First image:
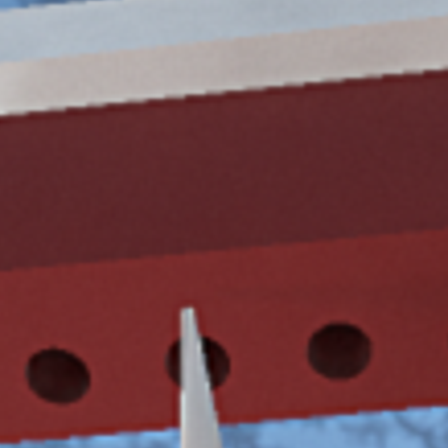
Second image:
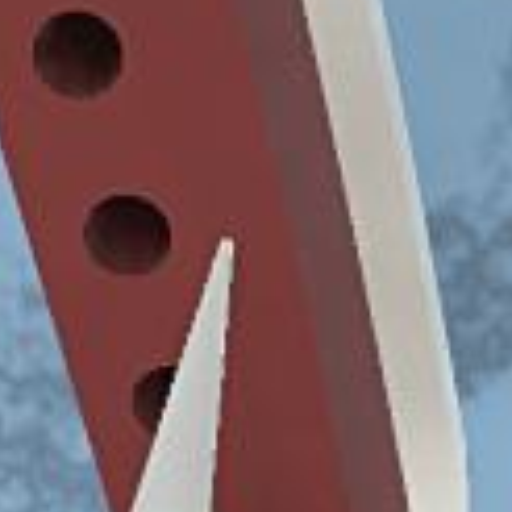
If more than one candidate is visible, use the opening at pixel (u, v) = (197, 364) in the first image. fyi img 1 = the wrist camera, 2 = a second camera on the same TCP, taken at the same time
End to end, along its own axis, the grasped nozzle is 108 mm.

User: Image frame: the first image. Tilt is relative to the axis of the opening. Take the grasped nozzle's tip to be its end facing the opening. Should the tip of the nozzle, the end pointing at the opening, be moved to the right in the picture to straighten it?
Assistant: Yes
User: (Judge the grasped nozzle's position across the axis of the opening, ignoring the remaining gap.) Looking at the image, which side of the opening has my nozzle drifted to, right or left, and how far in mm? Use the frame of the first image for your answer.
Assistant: Left, 2.5 mm
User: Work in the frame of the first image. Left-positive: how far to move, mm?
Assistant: -2.5 mm
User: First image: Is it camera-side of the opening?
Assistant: Yes.
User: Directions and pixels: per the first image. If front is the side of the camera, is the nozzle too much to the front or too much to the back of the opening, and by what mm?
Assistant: Too much to the front, 11.9 mm.
